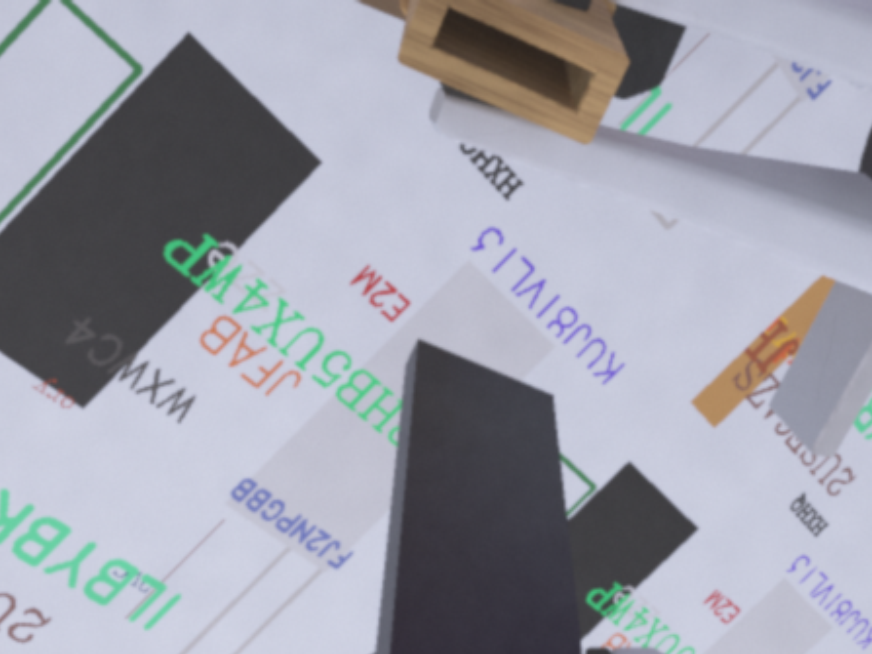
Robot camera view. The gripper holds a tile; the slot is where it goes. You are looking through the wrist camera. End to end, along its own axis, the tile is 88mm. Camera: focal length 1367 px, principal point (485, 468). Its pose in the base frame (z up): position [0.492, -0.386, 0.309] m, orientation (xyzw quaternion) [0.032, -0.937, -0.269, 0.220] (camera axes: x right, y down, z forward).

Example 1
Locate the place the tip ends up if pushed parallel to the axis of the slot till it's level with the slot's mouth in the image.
(479, 318)
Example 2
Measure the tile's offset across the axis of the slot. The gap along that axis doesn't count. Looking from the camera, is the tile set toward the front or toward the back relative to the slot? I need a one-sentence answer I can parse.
It is set toward the back.
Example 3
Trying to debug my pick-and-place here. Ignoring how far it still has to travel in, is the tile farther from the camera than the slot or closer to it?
Farther
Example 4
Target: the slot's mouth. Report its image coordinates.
(513, 60)
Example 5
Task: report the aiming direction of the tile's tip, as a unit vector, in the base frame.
[-0.40, 0.01, -0.92]
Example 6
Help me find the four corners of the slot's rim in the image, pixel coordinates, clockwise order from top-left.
(448, 6), (594, 73), (576, 111), (431, 47)
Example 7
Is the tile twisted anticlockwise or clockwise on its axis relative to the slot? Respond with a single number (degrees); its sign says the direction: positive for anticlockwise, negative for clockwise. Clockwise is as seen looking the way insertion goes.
-1
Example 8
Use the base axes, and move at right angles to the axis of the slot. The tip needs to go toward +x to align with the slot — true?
Yes
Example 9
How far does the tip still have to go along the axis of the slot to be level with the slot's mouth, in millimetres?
Unclear from nearly end-on: about 11 to 31 mm. A side view would settle it.
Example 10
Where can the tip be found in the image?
(480, 379)
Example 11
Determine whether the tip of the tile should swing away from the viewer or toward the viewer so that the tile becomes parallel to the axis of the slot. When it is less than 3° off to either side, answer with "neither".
neither
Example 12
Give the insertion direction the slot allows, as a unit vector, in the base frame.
[-0.40, 0.01, -0.92]
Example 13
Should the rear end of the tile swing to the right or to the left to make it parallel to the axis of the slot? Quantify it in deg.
0°
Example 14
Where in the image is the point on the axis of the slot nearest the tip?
(517, 99)
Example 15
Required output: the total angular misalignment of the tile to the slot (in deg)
0°
